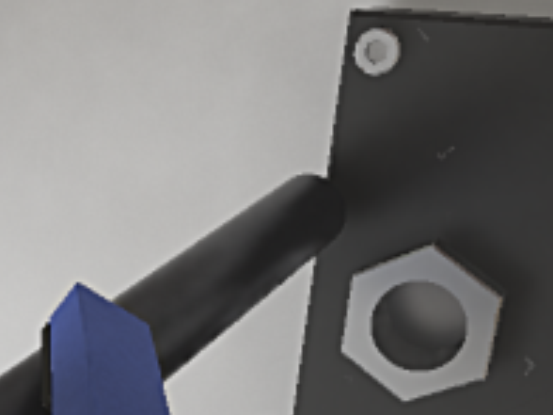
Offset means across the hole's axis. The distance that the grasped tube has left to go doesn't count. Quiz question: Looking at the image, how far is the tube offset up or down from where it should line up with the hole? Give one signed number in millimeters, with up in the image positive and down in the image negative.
+16.7 mm
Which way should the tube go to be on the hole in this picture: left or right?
right
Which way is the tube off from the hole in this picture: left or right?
left
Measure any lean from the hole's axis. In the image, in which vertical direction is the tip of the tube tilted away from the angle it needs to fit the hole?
Up
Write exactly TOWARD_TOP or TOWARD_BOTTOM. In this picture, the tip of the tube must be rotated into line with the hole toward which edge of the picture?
TOWARD_BOTTOM
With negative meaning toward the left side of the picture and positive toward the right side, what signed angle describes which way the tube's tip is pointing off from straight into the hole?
+5°
